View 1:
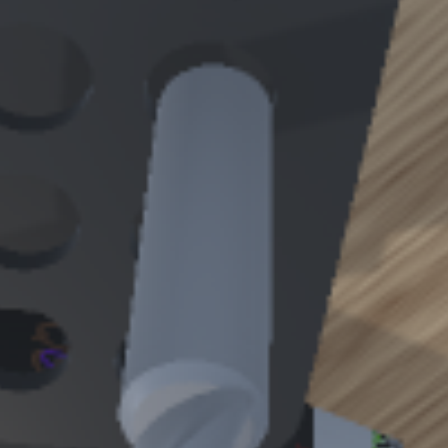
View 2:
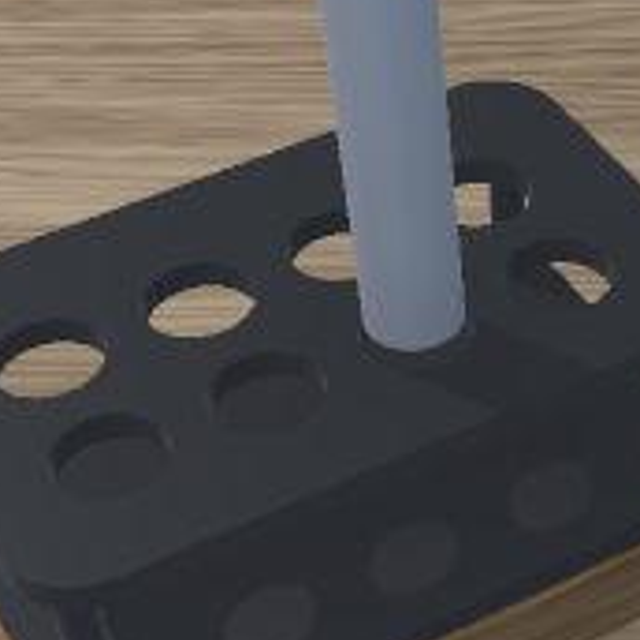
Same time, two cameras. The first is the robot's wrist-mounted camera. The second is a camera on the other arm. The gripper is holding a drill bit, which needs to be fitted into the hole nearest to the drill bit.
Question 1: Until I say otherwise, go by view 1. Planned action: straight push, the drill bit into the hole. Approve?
Yes. It's lined up and straight, so slide it straight in.
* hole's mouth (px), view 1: [209, 97]
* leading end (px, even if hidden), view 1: [215, 108]
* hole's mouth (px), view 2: [415, 331]
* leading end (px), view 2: [415, 323]
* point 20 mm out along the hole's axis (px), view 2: [401, 192]
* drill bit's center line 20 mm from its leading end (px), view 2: [399, 183]
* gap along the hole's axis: 1.8 mm
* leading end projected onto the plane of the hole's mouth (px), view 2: [416, 335]
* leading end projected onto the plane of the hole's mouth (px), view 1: [215, 100]
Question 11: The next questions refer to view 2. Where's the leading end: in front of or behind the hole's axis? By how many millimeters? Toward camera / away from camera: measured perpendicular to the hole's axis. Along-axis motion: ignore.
0.7 mm in front
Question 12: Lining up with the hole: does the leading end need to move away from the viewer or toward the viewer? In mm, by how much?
0.7 mm away
